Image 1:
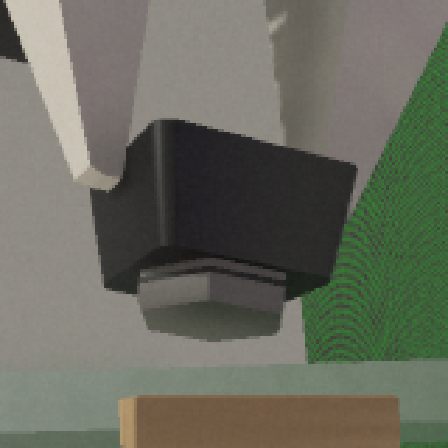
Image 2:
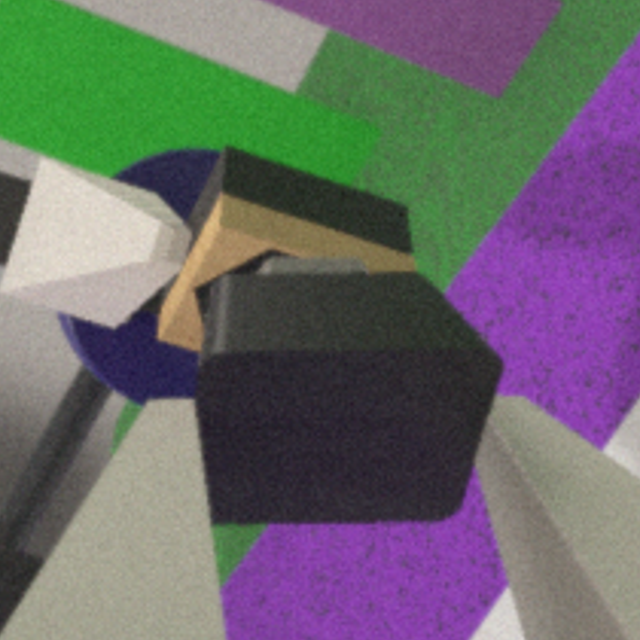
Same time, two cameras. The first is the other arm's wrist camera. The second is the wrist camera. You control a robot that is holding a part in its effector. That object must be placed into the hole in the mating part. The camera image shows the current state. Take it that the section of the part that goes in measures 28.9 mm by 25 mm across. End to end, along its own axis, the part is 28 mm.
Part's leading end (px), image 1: (210, 322)
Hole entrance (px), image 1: (243, 397)
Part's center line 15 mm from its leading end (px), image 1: (213, 244)
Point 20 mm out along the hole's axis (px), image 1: (240, 274)
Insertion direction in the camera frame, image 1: [0.00, 0.99, -0.11]
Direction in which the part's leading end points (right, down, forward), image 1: [-0.09, 0.96, -0.27]
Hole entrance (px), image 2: (281, 316)
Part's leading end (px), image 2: (305, 315)
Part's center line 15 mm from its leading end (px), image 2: (321, 379)
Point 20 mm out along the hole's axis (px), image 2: (280, 402)
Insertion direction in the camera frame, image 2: [0.12, -0.68, 0.72]
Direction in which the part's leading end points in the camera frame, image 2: [-0.01, -0.59, 0.81]
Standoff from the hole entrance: 13.5 mm
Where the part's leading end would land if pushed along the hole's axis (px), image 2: (304, 259)
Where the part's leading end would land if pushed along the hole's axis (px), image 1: (212, 398)
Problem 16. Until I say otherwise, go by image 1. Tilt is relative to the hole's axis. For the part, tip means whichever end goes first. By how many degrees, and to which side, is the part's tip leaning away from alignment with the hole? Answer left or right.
3 degrees, left
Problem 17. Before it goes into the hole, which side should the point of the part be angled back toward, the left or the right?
It should be angled back toward the right.
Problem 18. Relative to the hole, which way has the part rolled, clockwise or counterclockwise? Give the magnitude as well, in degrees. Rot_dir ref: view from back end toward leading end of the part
18 deg counterclockwise
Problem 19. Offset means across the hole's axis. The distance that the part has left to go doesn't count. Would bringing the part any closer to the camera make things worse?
No
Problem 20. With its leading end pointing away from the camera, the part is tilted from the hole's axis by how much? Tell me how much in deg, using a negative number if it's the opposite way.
-10
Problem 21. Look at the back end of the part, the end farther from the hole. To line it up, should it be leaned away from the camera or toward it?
Toward it
